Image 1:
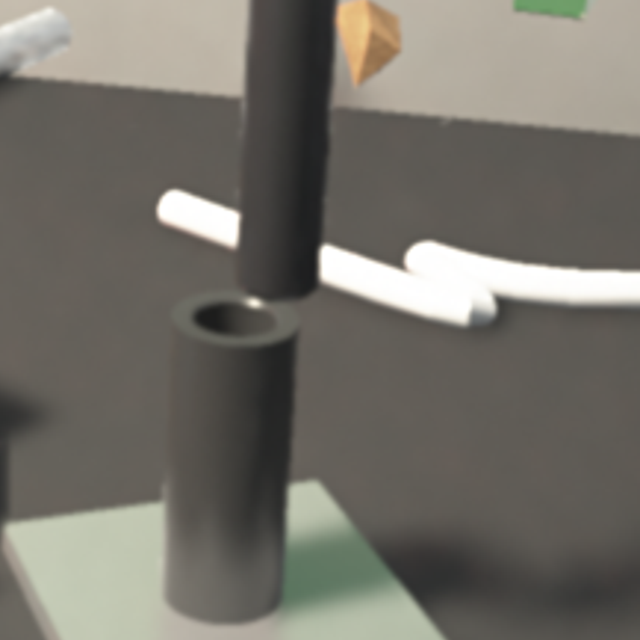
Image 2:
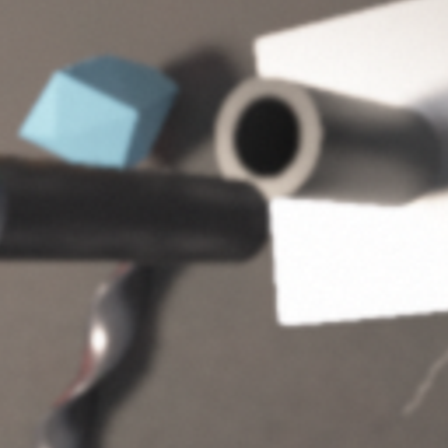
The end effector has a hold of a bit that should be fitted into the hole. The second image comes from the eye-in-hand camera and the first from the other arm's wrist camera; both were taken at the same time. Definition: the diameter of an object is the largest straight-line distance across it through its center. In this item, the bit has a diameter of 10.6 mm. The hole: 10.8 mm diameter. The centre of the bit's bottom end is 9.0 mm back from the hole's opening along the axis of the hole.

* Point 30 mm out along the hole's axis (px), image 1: (246, 94)
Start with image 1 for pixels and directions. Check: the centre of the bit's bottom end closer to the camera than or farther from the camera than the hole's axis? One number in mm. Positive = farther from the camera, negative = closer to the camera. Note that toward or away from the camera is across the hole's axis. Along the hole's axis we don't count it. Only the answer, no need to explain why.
-10.3
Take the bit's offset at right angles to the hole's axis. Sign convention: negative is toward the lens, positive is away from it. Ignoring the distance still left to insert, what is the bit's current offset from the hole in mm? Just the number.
-10.3
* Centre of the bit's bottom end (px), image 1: (277, 287)
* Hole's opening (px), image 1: (235, 317)
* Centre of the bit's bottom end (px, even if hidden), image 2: (241, 221)
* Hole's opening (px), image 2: (266, 137)
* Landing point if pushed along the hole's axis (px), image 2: (278, 223)
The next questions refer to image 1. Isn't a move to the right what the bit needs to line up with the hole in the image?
No
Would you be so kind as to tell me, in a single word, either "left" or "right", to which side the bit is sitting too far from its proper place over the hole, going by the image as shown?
right
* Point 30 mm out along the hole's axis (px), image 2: (128, 116)
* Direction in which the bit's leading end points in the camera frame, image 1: [-0.03, 0.95, 0.30]
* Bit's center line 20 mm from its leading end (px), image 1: (285, 132)
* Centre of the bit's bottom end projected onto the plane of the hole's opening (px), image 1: (273, 355)
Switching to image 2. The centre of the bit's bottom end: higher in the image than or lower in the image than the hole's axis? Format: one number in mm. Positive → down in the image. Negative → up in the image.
11.0
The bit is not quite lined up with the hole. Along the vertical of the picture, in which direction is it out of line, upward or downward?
Downward
